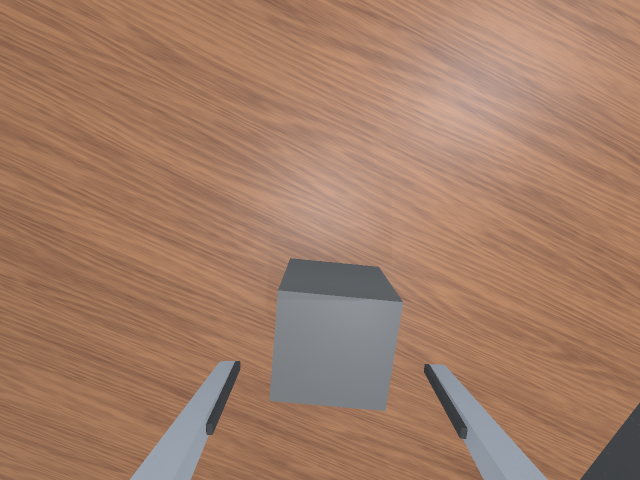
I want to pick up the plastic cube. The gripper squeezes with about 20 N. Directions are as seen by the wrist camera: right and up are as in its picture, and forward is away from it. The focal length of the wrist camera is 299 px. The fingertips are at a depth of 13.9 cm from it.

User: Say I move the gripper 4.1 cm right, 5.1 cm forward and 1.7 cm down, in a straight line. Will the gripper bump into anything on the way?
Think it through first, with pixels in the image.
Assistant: Path of the gripper's tip: [332, 366] to [392, 358]
Height above the table: 7.4 cm to 2.7 cm
After 2.1 cm, a finger hits the plastic cube at [272, 367].
Answer: Yes

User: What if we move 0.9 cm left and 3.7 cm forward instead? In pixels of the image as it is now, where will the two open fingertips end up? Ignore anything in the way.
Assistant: [242, 338] and [387, 340]

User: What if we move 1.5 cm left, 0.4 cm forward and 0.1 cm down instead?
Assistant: [211, 363] and [390, 366]

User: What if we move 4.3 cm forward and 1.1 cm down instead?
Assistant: [259, 353] and [399, 355]

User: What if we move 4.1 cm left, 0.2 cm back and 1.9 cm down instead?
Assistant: [149, 407] and [335, 410]

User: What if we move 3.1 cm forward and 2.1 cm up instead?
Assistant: [255, 304] and [404, 307]

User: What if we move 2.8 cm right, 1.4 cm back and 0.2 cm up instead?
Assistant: [299, 373] and [504, 376]

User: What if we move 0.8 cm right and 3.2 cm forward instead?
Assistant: [270, 341] and [418, 343]

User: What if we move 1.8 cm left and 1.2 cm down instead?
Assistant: [201, 389] and [384, 392]
